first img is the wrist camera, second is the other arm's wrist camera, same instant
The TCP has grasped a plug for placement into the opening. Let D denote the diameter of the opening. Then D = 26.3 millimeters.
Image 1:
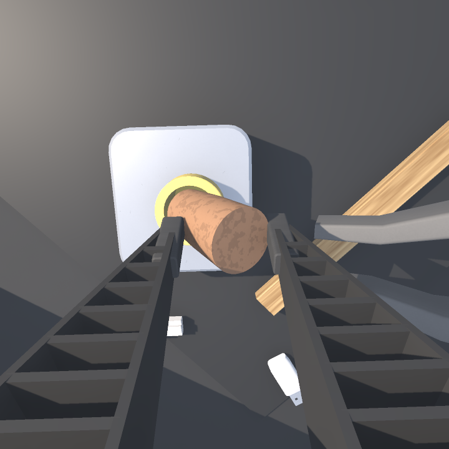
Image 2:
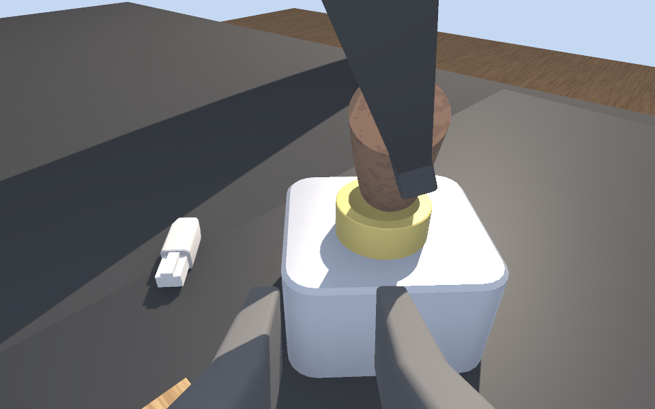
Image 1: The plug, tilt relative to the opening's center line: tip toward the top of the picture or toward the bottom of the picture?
Up

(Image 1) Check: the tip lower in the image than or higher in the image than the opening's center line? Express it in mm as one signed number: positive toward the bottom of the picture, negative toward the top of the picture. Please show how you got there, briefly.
Tip at (188, 211), opening at (190, 211)
Gap along the axis ≈ 7.1 mm
Pushed straight in, it lands at (189, 208)
Its miss has a component of 3.1 px toward the top of the picture
Scale that way ≈ 1.97 px/mm
Offset = 3.1 / 1.97 = 1.6 mm
Answer: -1.6

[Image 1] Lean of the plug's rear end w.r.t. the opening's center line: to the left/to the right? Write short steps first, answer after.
Tip at (188, 211)
30 mm back along its center line: (222, 230)
If it were straight, that would be at (181, 227)
The difference has a component of 40.2 px to the right
At about 2.49 px/mm, that's 40.2 / 2.49 = 16.1 mm
Its rear end leans asin(16.1 / 30) = 32° that way, so its tip points to the left
Answer: Right
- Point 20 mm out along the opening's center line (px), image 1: (186, 221)
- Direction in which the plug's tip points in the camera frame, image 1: [-0.55, -0.29, 0.79]
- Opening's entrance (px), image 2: (383, 200)
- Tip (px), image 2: (389, 183)
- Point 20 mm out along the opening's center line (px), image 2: (388, 151)
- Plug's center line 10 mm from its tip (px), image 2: (391, 170)
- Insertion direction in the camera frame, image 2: [0.00, 0.83, 0.56]
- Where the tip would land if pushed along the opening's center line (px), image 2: (387, 199)
